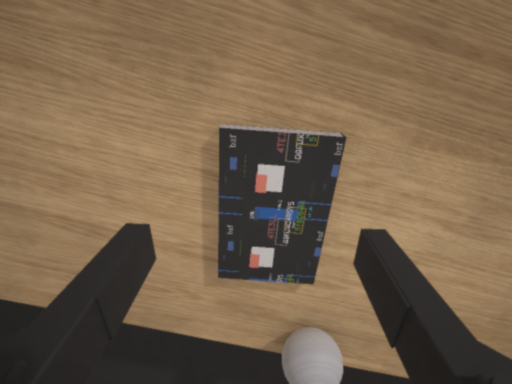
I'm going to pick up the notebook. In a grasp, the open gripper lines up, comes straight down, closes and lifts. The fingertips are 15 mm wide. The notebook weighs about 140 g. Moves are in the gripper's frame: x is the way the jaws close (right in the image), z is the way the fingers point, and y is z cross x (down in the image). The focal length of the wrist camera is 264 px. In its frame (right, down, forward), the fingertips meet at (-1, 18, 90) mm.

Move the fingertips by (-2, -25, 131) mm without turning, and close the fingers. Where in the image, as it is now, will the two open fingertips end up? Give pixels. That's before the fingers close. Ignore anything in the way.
(210, 107) and (302, 109)

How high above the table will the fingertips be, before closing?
6 mm

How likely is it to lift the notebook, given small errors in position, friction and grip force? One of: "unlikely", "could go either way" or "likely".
unlikely
